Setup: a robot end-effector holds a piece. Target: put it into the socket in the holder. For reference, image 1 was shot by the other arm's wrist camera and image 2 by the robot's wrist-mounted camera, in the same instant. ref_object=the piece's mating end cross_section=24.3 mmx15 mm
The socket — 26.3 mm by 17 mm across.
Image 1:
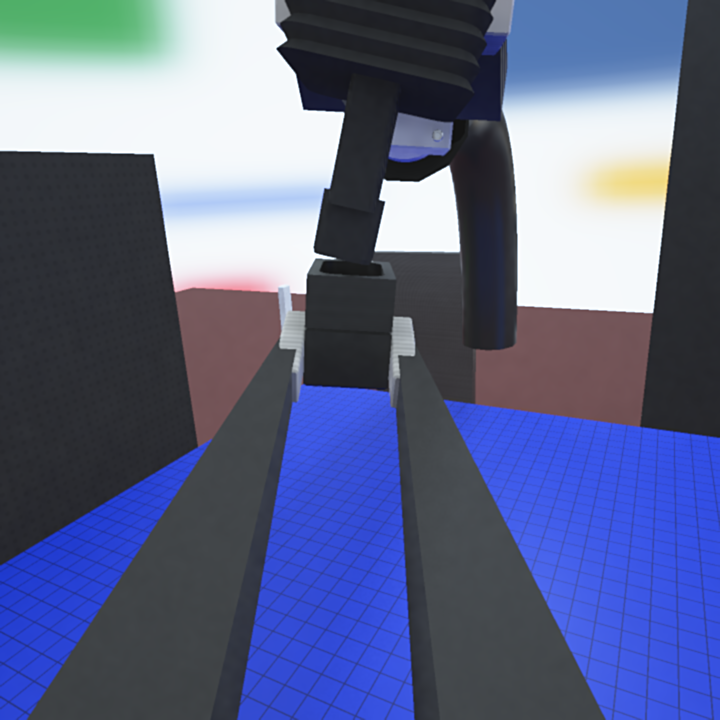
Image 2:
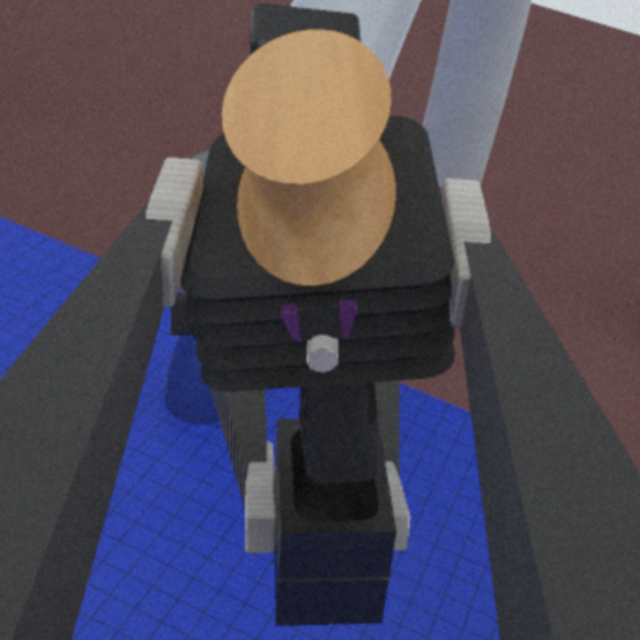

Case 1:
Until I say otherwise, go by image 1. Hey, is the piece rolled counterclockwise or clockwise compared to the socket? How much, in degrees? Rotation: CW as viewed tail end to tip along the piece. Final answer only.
clockwise, 4 degrees
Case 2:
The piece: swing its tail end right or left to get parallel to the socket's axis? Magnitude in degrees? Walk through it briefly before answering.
Tip at [344, 255]
50 mm back along its center line: [386, 48]
If it were straight, that would be at [355, 43]
The difference has a component of 31.9 px right
At about 4.19 px/mm, that's 31.9 / 4.19 = 7.6 mm
Its tail end leans asin(7.6 / 50) = 9° that way, so its tip points left
Final answer: left, 9 degrees
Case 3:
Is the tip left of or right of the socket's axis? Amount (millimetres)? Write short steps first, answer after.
Tip at [344, 255], socket at [352, 267]
Gap along the axis ≈ 3.9 mm
Pushed straight in, it lands at [343, 269]
Its miss has a component of 8.3 px left
Scale that way ≈ 3.69 px/mm
Offset = 8.3 / 3.69 = 2.2 mm
Final answer: left, 2.2 mm
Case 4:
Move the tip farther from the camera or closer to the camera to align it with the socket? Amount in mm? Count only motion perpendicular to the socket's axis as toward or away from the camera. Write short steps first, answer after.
Image 1: tip at [344, 255], socket at [352, 267]
Image 2: tip at [343, 440], socket at [333, 471]
Let g be the gap along the axis, d the offset away from image 1's camera, and s the offset to the right in image 1
s ≈ -2.2 mm
In image 1 it looks 3.2 mm out along the axis: 0.99 g + 0.14 d = 3.2
In image 2 it looks 6.5 mm out along the axis: 0.7 g - 0.71 d - 0.11 s = 6.5
Solving: g = 3.9 mm, d = -4.9 mm
Final answer: farther, 4.9 mm
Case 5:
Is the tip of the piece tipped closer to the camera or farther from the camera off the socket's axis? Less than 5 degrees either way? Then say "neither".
neither
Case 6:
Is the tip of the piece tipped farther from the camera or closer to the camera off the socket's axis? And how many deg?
closer, 1 degree
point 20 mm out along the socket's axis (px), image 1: [356, 192]
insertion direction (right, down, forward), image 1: [-0.06, 0.95, 0.30]
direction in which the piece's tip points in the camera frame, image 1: [-0.21, 0.94, 0.28]
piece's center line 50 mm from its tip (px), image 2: [322, 241]
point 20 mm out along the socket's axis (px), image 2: [340, 398]
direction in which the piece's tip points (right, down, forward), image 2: [0.07, 0.82, 0.57]
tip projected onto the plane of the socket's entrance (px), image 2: [341, 453]
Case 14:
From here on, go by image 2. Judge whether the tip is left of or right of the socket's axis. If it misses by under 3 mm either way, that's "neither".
neither
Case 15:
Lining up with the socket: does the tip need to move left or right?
left
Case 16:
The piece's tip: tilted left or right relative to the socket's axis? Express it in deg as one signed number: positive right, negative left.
9
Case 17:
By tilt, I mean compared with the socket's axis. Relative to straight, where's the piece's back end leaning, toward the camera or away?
It's leaning toward the camera.
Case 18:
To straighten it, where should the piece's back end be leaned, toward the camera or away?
It should be leaned away from the camera.
